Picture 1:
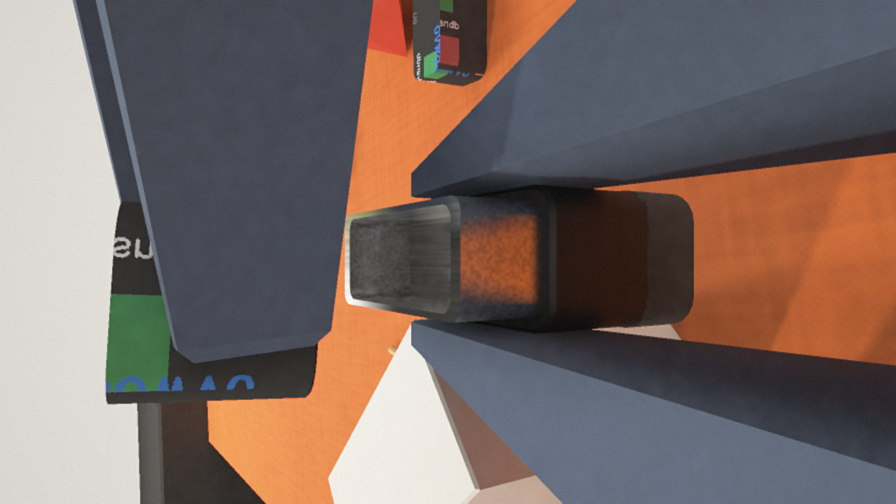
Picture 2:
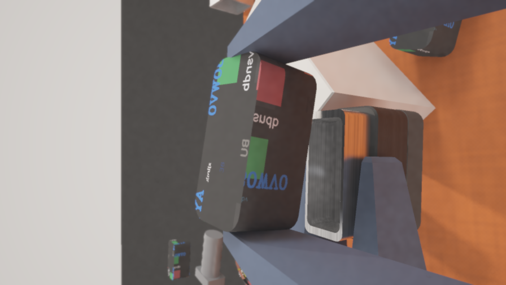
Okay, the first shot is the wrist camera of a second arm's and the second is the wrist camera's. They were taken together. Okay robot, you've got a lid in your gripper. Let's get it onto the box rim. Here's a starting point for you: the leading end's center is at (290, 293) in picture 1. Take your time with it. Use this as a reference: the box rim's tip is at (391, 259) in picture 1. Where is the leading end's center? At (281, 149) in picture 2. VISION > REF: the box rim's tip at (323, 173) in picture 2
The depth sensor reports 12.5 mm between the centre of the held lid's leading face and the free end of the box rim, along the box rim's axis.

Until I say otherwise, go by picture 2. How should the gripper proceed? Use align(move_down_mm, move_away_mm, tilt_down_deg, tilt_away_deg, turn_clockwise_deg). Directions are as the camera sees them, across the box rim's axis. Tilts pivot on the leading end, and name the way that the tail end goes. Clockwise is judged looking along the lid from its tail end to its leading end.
align(7.4, -4.4, 6, 4, -3)
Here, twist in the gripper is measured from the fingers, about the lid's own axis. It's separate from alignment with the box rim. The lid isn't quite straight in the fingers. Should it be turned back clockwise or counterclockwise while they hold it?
It should be turned back counterclockwise, 3 degrees.
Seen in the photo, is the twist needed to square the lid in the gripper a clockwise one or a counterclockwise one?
It's a counterclockwise twist.
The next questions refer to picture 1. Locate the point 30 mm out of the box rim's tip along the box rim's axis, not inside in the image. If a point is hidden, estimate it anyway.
(157, 259)
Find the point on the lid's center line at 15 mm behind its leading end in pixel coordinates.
(174, 288)
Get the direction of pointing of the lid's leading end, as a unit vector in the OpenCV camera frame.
[0.91, 0.06, 0.40]
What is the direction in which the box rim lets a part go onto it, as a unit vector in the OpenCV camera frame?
[0.86, 0.00, 0.50]
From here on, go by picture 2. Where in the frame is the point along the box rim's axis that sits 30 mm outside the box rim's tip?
(239, 177)
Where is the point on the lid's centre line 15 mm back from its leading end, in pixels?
(240, 142)
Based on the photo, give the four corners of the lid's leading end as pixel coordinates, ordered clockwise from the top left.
(269, 78), (320, 71), (296, 234), (249, 215)
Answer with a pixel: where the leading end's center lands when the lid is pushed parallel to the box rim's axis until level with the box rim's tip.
(312, 149)
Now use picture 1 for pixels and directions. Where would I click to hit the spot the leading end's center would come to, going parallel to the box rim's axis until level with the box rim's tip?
(372, 290)
